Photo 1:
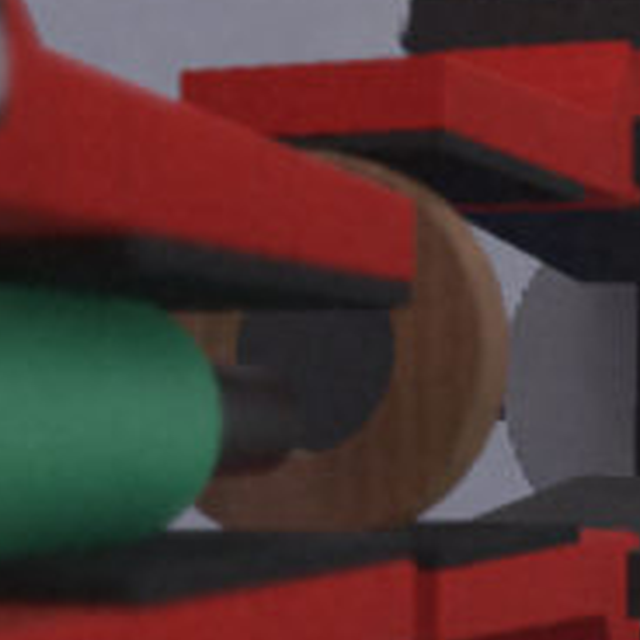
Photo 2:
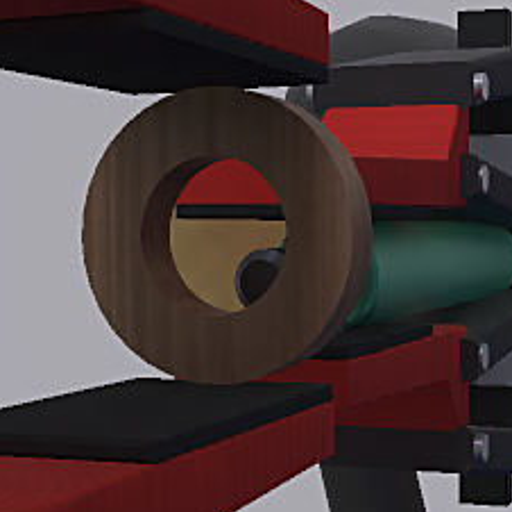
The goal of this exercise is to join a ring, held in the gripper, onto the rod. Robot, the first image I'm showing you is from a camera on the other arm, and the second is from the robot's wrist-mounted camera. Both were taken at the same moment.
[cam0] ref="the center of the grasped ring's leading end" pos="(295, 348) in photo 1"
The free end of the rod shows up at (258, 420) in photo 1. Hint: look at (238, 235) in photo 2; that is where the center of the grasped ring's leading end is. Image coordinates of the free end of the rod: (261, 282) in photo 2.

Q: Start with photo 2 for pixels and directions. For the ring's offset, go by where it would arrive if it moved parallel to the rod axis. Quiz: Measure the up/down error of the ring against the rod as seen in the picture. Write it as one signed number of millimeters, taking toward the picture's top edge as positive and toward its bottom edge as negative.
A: +5.6 mm

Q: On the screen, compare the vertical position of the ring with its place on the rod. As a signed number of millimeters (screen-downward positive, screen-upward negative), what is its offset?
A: -5.6 mm

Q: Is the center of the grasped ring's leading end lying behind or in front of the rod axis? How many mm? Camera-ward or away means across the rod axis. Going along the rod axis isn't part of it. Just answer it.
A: 2.2 mm in front

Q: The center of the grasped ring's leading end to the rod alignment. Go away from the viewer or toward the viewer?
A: Away

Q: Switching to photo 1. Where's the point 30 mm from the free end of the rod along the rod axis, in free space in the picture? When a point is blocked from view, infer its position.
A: (404, 420)

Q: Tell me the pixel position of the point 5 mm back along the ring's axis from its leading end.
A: (320, 351)

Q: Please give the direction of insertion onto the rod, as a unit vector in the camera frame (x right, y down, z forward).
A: [-0.34, 0.00, -0.94]

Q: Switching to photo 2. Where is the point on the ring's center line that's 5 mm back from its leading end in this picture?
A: (219, 235)

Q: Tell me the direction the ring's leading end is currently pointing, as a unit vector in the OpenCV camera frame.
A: [0.32, -0.02, 0.95]

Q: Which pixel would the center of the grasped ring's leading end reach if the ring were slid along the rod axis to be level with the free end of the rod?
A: (275, 234)

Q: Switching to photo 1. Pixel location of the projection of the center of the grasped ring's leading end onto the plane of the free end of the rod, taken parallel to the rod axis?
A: (235, 343)

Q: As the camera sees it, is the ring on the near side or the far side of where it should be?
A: the far side

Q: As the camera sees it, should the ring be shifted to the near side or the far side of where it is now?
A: the near side
